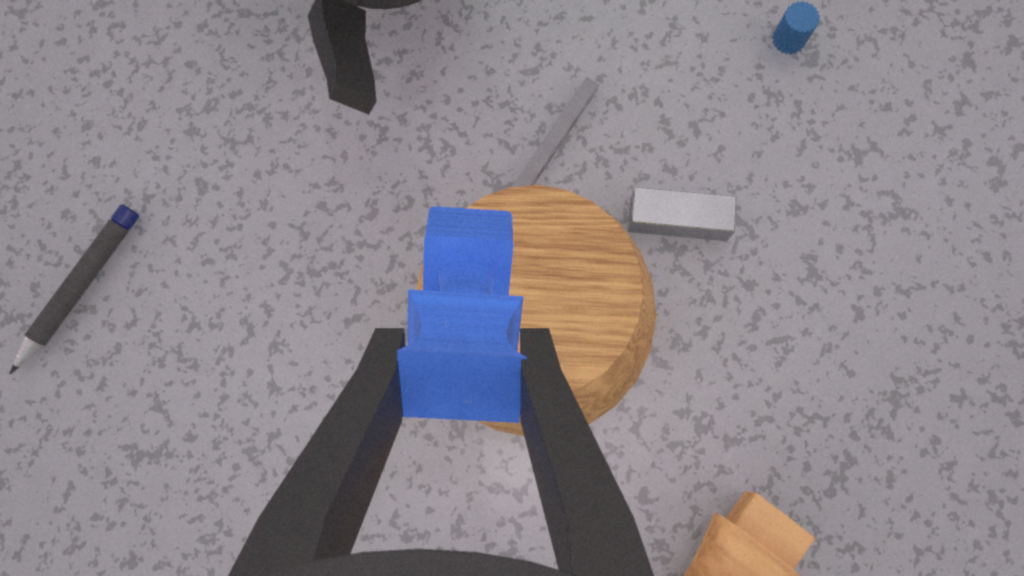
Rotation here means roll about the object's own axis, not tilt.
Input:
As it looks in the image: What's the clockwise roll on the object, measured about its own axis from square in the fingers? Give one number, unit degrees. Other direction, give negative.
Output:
+5
